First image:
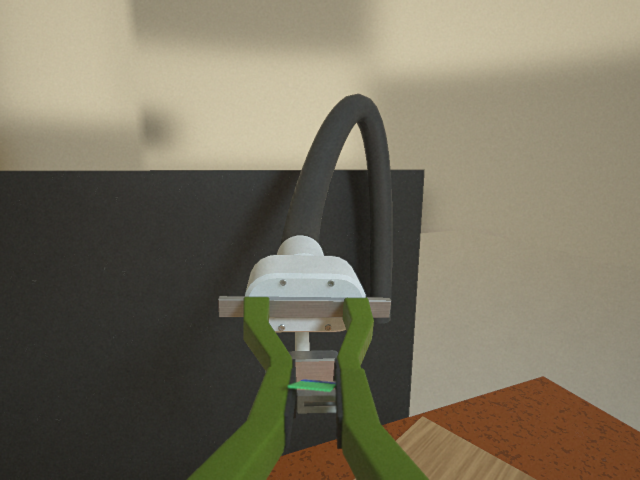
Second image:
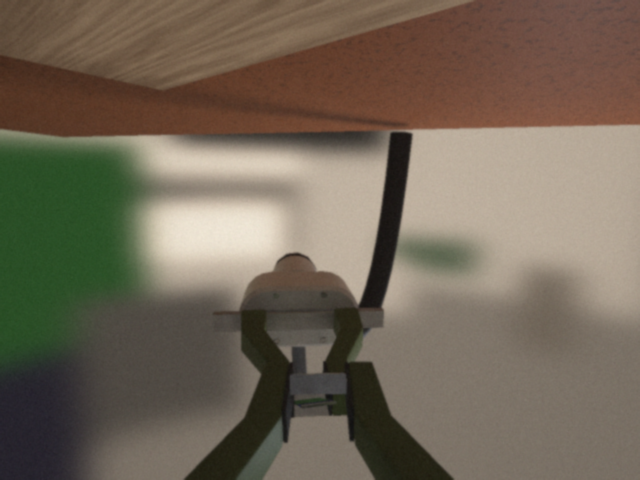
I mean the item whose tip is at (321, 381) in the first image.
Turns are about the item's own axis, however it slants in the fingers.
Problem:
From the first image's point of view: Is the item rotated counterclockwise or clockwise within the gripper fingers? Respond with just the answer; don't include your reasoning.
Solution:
Clockwise
